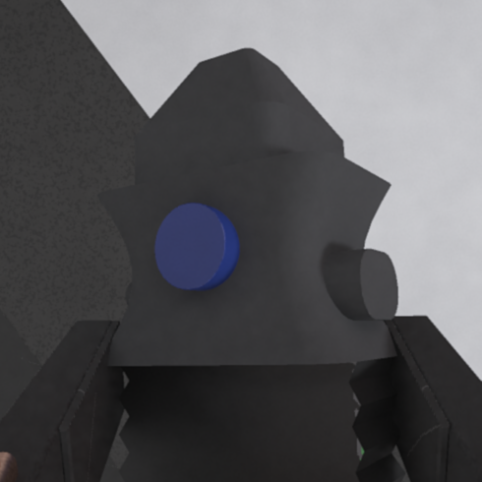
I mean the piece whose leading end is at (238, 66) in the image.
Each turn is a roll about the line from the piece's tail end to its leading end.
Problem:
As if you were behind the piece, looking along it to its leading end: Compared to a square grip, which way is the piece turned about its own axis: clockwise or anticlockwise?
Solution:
anticlockwise
